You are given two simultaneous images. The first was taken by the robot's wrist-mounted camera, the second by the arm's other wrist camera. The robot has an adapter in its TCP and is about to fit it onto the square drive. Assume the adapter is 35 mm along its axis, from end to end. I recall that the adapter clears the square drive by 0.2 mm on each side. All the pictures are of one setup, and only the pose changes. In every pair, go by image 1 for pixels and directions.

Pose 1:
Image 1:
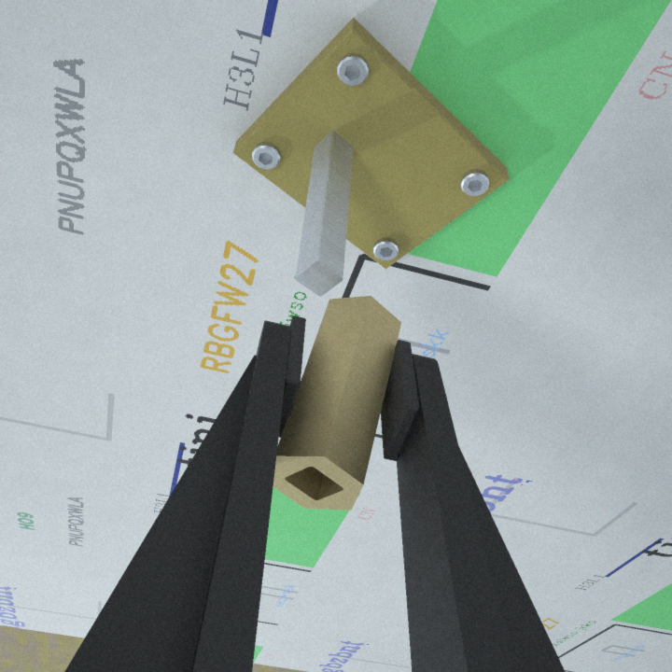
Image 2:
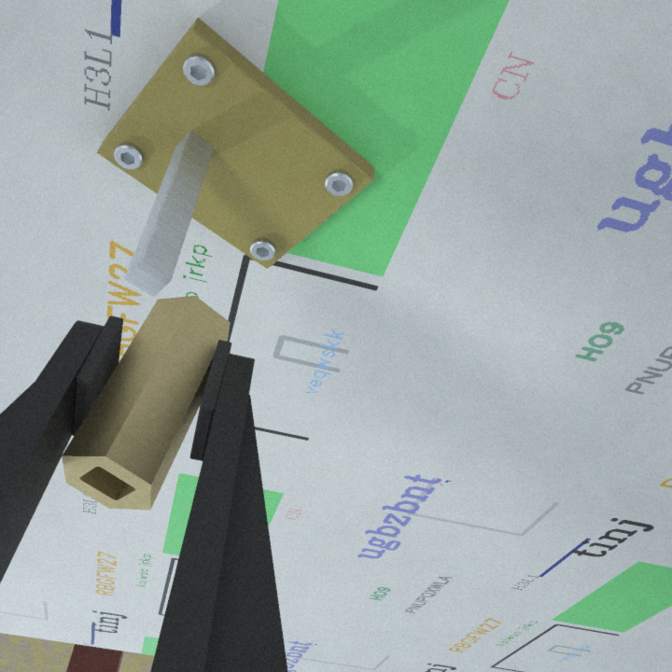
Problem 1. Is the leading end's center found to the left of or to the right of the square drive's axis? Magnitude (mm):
Right, 8 mm
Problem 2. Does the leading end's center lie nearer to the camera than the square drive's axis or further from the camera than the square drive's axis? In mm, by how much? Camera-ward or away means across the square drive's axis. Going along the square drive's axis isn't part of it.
Further, 7 mm
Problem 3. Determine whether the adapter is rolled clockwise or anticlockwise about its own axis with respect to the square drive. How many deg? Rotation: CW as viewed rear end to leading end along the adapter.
Anticlockwise, 1°
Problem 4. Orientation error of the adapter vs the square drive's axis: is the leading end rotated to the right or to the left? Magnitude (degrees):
Right, 10°
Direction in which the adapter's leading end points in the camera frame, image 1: [0.22, -0.69, 0.68]

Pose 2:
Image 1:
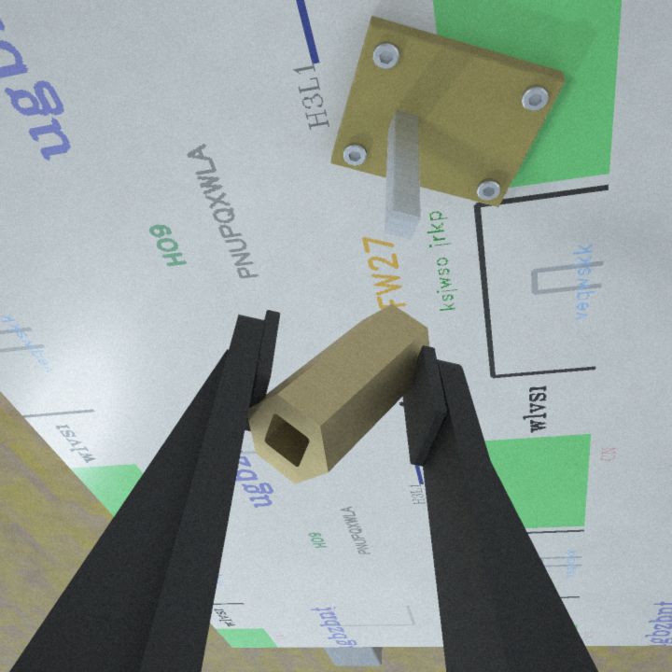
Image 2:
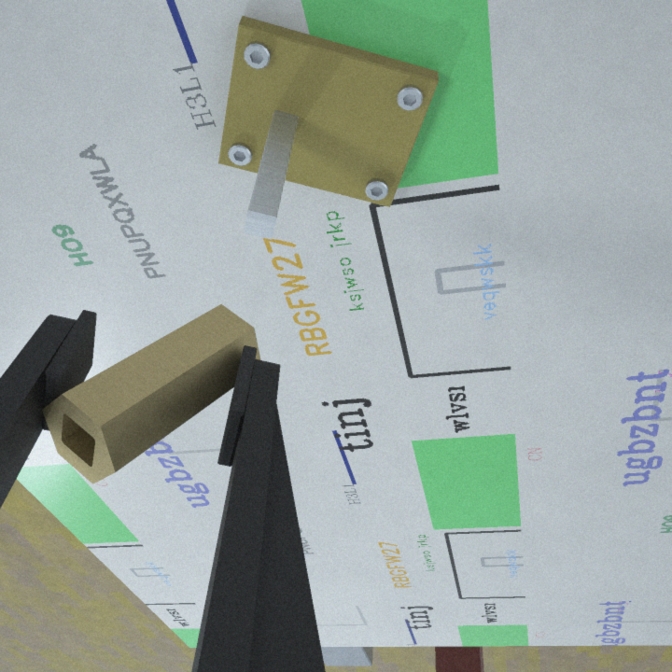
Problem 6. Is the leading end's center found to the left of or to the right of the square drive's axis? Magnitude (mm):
Left, 1 mm
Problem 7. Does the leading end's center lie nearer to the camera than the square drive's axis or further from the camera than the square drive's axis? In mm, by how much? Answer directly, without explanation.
Further, 2 mm
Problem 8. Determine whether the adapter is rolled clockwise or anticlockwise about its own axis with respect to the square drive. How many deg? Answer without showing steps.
0°
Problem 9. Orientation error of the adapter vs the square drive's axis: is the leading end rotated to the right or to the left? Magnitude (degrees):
Right, 27°
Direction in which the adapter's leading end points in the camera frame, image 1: [0.53, -0.41, 0.74]

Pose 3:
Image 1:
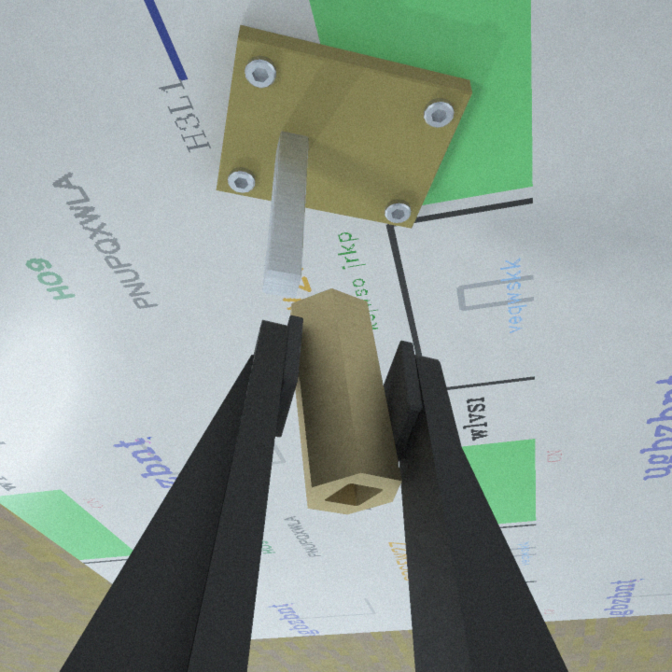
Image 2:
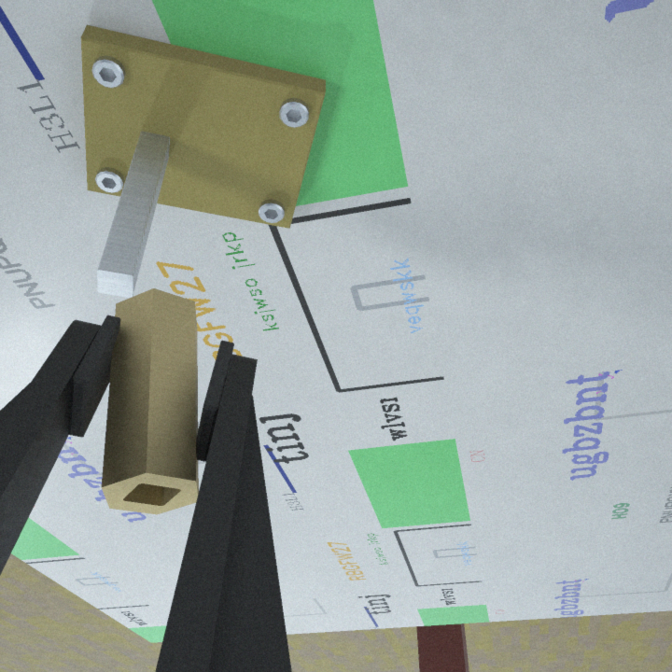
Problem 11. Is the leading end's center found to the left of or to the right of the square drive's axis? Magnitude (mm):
Right, 9 mm
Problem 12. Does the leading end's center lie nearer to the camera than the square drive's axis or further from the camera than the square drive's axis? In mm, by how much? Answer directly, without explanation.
Further, 1 mm
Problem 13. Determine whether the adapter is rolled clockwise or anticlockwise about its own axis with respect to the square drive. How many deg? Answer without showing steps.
Clockwise, 22°
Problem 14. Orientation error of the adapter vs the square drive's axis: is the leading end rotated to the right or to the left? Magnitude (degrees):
Left, 8°
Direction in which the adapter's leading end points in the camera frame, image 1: [-0.12, -0.81, 0.58]

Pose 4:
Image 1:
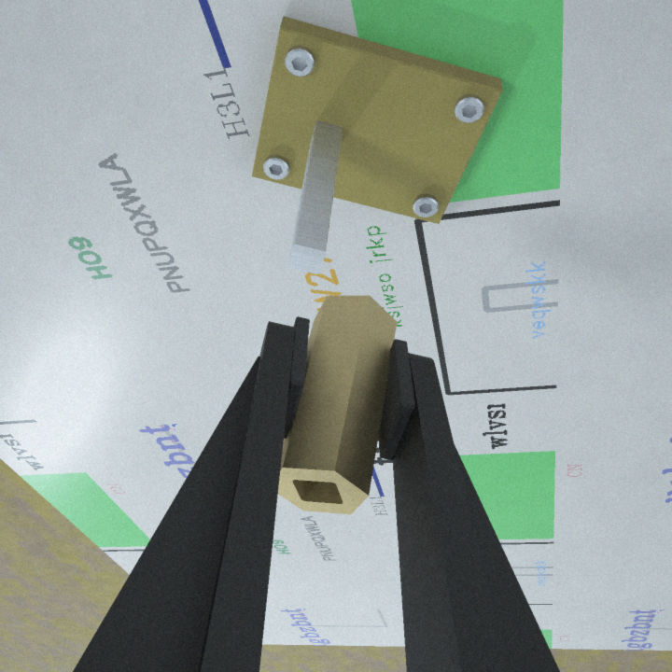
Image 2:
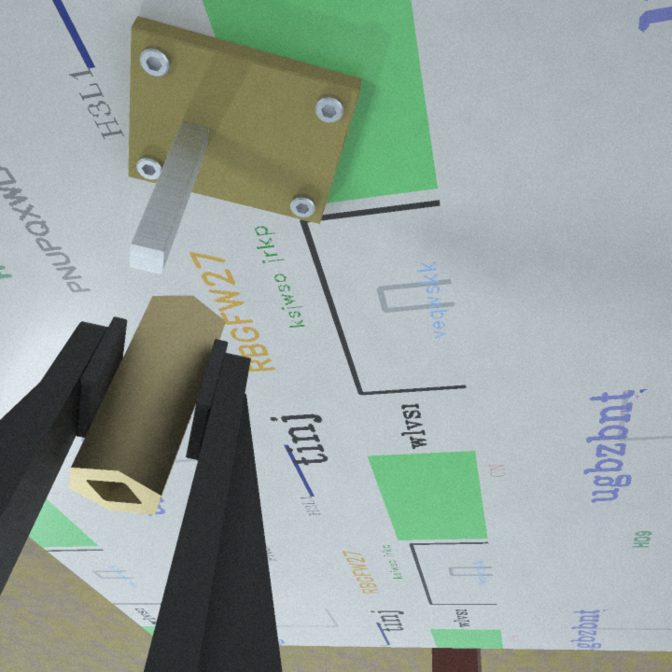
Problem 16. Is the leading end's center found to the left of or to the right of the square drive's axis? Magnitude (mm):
Right, 10 mm
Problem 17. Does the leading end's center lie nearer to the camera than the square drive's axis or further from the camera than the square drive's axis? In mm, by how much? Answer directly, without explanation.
Further, 2 mm
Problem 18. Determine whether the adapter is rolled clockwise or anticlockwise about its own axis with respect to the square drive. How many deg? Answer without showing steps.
Anticlockwise, 25°
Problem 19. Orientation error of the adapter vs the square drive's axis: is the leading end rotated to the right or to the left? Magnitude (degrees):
Right, 5°
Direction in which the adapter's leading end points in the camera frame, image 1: [0.18, -0.76, 0.63]
